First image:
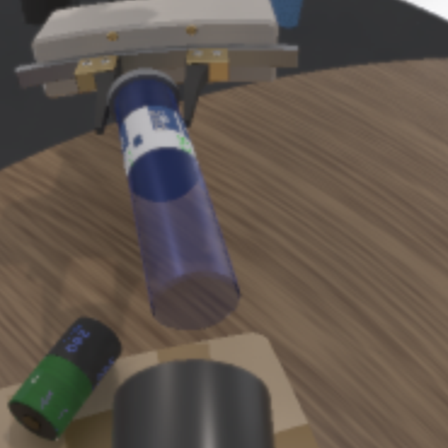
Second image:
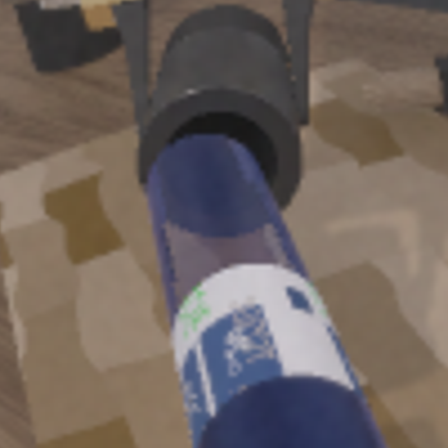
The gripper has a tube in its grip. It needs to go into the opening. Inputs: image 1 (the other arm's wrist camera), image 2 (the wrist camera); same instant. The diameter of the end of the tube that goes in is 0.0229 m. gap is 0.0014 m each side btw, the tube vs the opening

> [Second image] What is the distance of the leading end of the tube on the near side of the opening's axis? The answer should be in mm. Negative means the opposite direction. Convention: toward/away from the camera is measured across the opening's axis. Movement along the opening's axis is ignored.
5
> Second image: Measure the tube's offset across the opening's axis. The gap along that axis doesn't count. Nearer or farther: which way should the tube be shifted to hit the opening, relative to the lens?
Farther
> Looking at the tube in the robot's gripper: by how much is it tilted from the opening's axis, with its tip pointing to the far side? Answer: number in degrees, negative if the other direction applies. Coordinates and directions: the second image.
1.7
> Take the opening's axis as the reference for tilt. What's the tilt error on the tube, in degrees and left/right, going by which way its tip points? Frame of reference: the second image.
8.3° left
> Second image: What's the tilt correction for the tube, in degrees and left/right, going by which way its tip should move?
8.3° right
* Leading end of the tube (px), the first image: (196, 305)
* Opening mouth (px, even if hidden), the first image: (192, 402)
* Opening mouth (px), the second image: (219, 164)
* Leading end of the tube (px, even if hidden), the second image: (203, 186)
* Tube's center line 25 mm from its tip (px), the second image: (220, 238)
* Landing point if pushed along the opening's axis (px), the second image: (207, 141)
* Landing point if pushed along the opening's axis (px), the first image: (199, 389)
